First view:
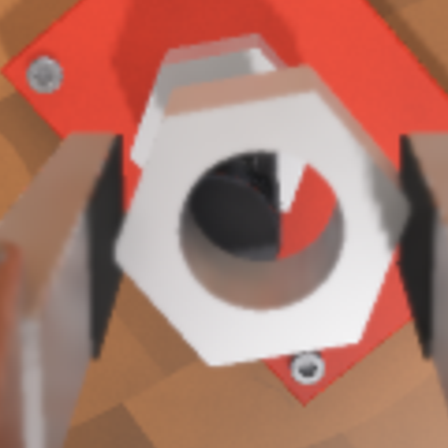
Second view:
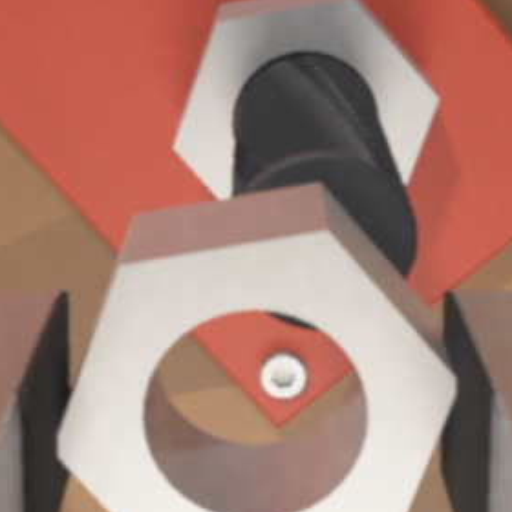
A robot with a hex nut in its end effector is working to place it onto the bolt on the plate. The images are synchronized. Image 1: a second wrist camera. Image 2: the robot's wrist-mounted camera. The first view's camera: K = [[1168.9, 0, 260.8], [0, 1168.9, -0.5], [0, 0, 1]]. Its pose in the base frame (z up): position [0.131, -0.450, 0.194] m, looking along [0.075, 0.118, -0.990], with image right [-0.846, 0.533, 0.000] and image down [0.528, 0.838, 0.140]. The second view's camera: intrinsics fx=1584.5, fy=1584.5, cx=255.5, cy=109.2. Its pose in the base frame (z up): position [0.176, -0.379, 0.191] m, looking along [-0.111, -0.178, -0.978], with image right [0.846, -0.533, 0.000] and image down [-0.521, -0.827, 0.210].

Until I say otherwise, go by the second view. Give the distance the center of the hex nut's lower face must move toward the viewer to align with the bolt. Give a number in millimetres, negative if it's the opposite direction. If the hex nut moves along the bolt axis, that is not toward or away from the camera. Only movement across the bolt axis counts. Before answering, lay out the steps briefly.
The second view: leading end at (255, 349), bolt at (322, 244)
The first view: leading end at (261, 189), bolt at (213, 240)
Let g be the gap along the axis, d the offset away from the second view's camera, and s the offset to the right in the second view
s ≈ -6.0 mm
In the second view it looks 7.6 mm out along the axis: 0.29 g + 0.95 d + 0.07 s = 7.6
In the first view it looks -6.0 mm out along the axis: 0.34 g - 0.92 d + 0.17 s = -6.0
Solving: g = 4.5 mm, d = 7.1 mm
Final answer: 7.1
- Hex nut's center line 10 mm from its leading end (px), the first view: (261, 219)
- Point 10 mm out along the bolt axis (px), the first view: (209, 273)
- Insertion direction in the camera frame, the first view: [0.00, -0.14, 0.99]
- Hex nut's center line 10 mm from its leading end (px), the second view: (255, 397)
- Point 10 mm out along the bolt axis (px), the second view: (328, 282)
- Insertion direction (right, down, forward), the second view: [0.00, -0.21, 0.98]
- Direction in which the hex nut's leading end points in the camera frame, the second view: [0.00, -0.21, 0.98]
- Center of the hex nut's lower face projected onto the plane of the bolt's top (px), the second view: (255, 330)
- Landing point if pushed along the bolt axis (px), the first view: (261, 177)
